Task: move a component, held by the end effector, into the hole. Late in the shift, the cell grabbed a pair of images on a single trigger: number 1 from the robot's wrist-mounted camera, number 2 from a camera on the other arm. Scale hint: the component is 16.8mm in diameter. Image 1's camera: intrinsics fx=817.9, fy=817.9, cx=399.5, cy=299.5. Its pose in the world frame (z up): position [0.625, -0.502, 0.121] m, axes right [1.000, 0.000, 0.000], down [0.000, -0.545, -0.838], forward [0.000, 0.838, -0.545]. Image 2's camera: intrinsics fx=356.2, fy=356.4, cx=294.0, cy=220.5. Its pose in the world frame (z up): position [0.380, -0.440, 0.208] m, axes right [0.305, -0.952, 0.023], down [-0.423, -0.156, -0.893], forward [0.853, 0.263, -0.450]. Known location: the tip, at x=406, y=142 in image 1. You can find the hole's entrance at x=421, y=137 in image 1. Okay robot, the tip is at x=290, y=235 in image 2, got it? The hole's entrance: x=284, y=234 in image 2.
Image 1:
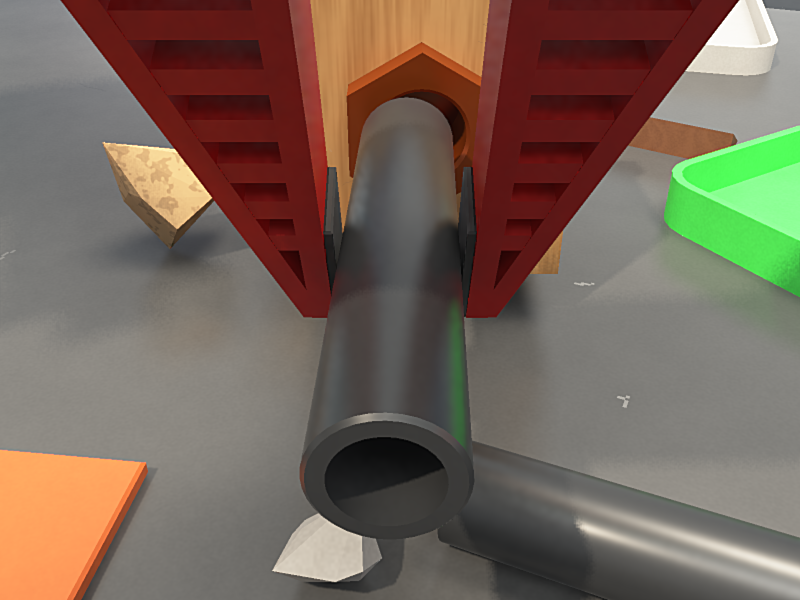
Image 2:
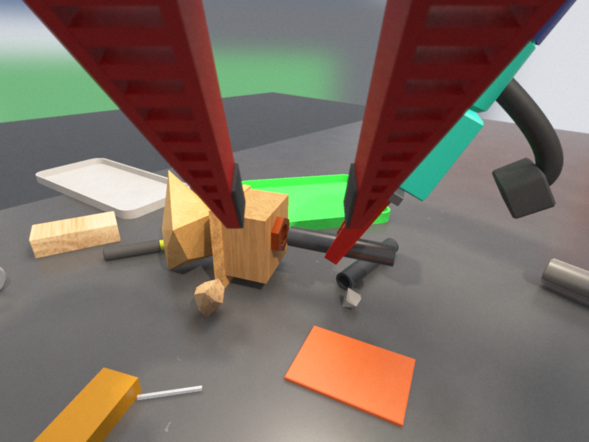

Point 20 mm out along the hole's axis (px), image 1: x=423, y=181
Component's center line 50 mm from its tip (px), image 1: x=398, y=287
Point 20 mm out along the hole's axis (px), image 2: x=306, y=238
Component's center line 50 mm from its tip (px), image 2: x=349, y=247
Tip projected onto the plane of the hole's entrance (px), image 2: x=283, y=234
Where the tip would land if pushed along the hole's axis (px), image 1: x=406, y=129

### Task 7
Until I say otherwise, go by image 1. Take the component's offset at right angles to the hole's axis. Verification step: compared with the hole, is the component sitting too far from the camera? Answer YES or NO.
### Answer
NO

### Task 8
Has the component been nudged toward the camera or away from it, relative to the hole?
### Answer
Toward it

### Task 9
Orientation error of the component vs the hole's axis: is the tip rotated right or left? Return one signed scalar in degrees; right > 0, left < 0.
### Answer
2

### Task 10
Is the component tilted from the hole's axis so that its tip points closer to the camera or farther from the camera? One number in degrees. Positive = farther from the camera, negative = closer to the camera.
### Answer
0

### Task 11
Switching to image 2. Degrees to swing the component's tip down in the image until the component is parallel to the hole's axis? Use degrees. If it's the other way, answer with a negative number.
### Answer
1
